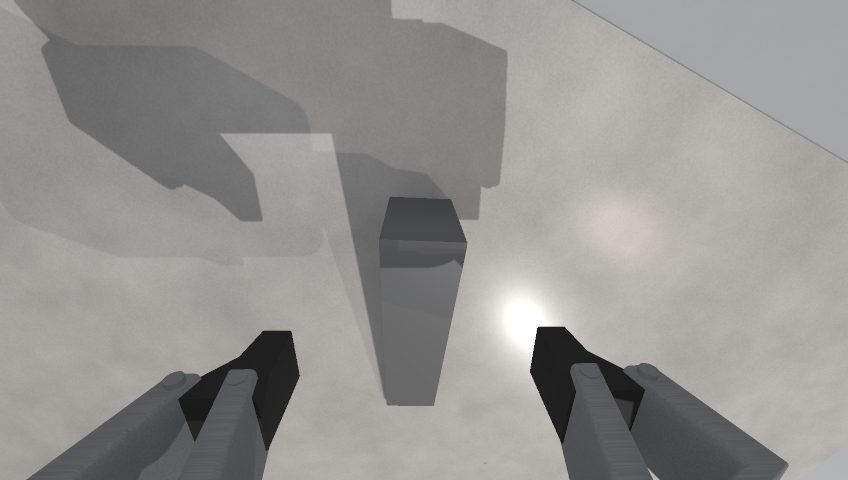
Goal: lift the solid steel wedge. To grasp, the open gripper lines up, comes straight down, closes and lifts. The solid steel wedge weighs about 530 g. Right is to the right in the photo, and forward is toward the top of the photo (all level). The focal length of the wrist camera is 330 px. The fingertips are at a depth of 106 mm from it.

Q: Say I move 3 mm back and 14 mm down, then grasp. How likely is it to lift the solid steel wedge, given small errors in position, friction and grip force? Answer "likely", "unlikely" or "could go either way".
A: could go either way

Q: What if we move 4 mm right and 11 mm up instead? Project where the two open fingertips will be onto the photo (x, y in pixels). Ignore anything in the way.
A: [297, 381] and [559, 376]

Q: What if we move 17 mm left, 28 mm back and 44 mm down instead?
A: [299, 334] and [460, 332]
